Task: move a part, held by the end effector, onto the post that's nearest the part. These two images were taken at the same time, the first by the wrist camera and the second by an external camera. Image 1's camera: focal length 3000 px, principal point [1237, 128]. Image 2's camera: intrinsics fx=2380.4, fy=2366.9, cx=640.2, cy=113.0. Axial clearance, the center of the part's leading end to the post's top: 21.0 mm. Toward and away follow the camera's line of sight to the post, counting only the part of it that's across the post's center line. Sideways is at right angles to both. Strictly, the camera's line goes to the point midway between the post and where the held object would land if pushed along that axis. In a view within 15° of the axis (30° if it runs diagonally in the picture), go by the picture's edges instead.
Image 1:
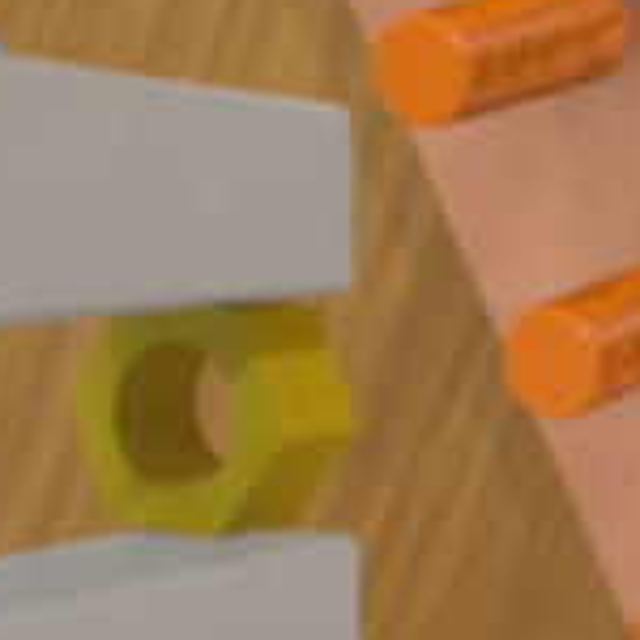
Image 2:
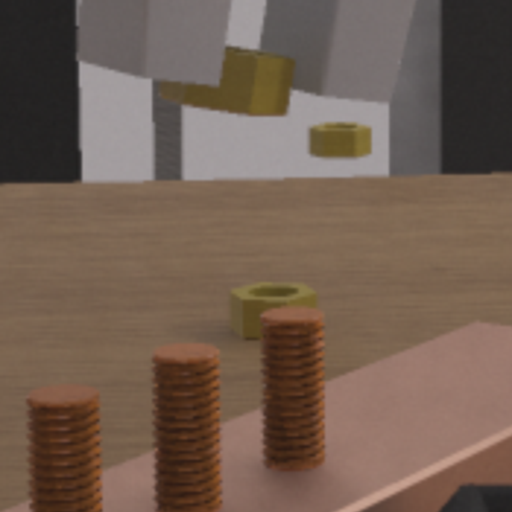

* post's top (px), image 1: [549, 365]
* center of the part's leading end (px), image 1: [255, 403]
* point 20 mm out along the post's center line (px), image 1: [277, 484]
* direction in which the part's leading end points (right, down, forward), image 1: [0.36, -0.01, 0.93]
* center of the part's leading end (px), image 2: [222, 107]
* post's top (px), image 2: [185, 350]
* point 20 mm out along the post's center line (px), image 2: [181, 122]
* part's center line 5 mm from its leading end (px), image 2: [231, 50]
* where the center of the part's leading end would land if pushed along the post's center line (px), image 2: [226, 344]
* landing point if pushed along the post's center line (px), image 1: [545, 288]
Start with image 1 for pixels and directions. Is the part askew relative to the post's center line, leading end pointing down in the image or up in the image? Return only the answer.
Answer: down
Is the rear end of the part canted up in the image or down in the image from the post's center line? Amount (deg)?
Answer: up, 9°
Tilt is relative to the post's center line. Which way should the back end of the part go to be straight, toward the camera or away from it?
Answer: Away from the camera, by 5°.
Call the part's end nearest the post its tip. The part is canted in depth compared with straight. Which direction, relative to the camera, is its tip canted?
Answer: Away from the camera
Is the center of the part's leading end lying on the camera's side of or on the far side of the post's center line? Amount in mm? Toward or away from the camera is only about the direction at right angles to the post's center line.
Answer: camera's side, 2 mm
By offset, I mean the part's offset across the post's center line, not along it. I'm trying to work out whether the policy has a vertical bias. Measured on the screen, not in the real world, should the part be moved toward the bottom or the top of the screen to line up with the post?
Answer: Bottom
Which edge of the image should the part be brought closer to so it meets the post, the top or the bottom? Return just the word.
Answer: bottom
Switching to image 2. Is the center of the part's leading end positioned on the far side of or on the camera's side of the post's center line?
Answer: far side
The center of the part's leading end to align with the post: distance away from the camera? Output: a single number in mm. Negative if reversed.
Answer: -2
